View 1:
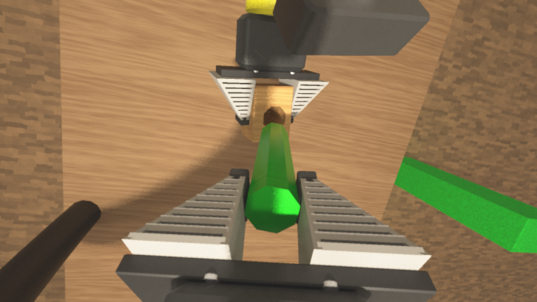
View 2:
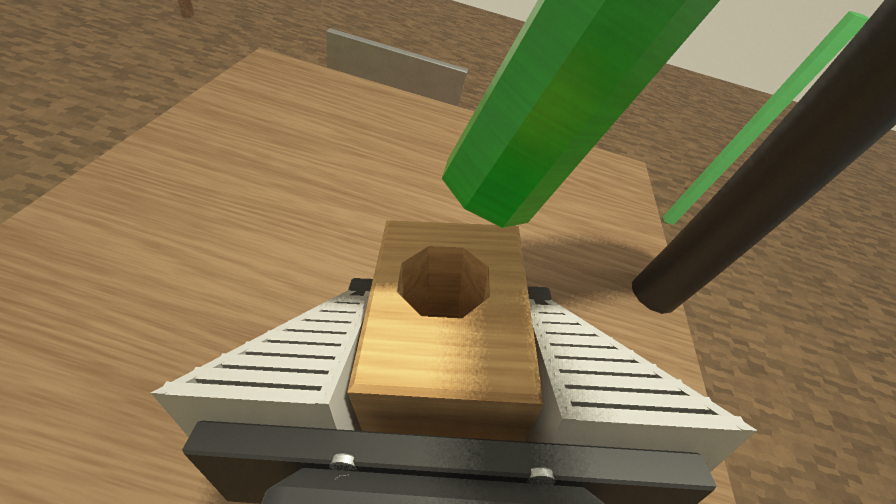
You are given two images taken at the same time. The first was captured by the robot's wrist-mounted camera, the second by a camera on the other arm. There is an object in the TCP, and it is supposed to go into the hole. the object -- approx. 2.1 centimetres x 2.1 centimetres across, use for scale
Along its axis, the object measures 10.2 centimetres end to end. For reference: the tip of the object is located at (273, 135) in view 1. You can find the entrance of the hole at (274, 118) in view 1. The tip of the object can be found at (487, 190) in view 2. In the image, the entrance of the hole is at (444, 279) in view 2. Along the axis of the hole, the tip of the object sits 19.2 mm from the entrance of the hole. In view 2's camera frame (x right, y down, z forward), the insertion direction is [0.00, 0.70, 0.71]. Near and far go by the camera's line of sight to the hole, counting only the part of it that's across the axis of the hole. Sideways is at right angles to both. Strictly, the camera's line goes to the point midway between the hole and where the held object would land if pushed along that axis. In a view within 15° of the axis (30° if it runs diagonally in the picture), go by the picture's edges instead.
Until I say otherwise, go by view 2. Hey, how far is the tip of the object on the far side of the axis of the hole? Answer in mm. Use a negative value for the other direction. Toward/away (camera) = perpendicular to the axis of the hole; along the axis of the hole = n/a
10
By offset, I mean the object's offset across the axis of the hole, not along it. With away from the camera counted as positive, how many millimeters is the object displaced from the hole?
10 mm
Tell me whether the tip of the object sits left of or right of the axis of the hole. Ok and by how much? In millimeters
Right, 8 mm
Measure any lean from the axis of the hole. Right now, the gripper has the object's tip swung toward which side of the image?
Left
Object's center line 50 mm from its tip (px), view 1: (273, 159)
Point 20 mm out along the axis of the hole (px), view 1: (284, 123)
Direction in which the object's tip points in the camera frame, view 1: [0.06, -0.34, 0.94]
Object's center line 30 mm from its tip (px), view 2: (577, 60)
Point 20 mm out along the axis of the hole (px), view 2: (445, 215)
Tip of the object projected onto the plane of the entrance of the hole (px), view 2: (479, 250)
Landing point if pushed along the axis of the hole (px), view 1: (265, 129)
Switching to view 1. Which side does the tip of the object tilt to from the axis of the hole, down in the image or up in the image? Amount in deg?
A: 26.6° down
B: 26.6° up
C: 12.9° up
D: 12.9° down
C
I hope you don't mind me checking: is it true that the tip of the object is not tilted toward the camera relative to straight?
Yes
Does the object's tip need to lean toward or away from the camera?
It needs to lean toward the camera.
